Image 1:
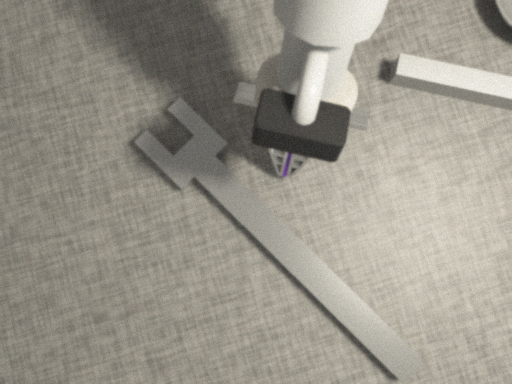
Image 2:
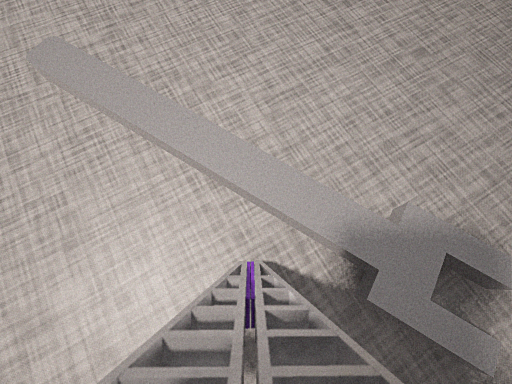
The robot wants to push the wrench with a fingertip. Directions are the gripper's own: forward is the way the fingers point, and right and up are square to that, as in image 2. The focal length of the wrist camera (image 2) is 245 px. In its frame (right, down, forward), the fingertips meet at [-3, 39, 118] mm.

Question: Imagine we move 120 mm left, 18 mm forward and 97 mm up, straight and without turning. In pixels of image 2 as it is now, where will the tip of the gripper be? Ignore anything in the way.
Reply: [14, 74]

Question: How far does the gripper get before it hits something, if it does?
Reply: All the way

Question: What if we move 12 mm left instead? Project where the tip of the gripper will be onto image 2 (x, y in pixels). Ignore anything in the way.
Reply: [225, 272]

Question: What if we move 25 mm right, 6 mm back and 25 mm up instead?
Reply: [305, 224]
